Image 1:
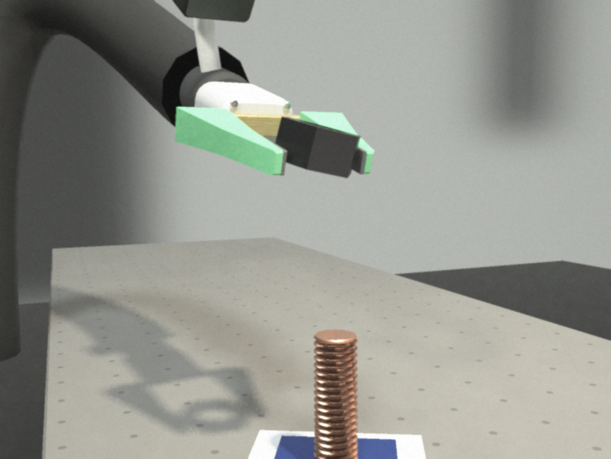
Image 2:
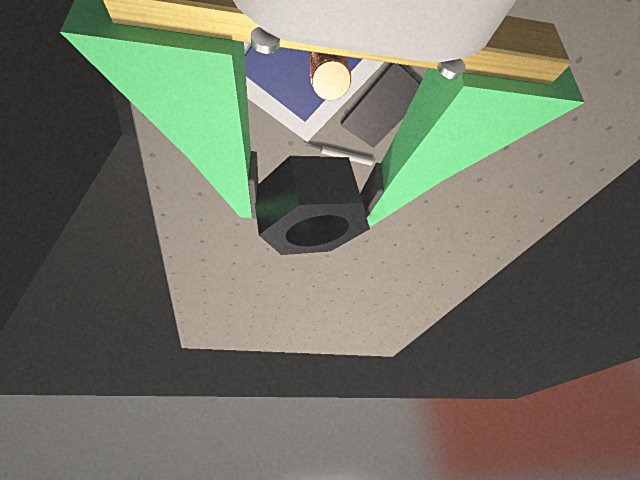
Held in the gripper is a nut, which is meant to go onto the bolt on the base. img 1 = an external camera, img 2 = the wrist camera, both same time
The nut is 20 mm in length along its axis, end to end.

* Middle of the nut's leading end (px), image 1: (312, 166)
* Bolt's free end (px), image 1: (335, 334)
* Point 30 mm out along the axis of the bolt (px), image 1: (335, 279)
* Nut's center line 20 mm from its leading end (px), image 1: (322, 127)
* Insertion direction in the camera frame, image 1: [0.01, 0.99, 0.10]
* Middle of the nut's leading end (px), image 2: (308, 188)
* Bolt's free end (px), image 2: (331, 81)
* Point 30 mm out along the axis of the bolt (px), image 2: (335, 108)
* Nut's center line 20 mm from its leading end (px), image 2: (317, 231)
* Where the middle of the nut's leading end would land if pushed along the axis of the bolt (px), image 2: (304, 85)
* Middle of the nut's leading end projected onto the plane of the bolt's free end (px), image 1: (313, 340)
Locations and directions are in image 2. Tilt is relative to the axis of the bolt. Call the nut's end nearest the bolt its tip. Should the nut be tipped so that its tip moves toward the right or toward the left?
Its tip should move toward the right.
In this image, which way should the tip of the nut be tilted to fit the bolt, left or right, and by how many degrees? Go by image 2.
Right, 7.2 degrees
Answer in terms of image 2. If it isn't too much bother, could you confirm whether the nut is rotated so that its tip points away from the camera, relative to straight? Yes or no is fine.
No
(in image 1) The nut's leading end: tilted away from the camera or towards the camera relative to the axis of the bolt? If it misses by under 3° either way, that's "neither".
Away
